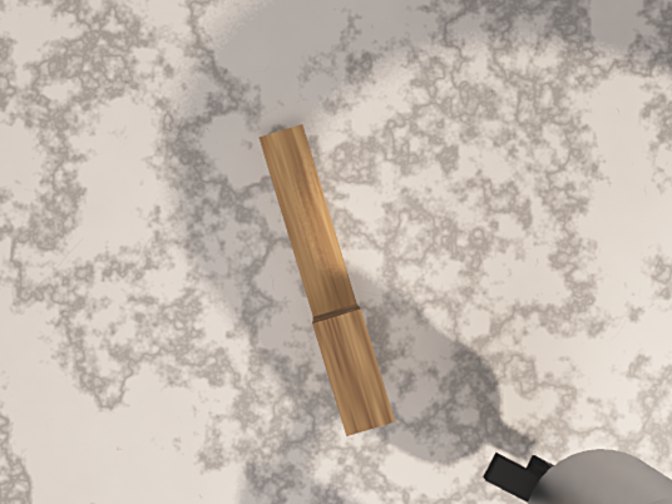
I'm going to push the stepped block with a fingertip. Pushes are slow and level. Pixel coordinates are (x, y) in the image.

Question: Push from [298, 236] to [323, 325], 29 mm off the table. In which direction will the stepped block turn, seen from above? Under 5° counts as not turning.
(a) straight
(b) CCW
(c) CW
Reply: a
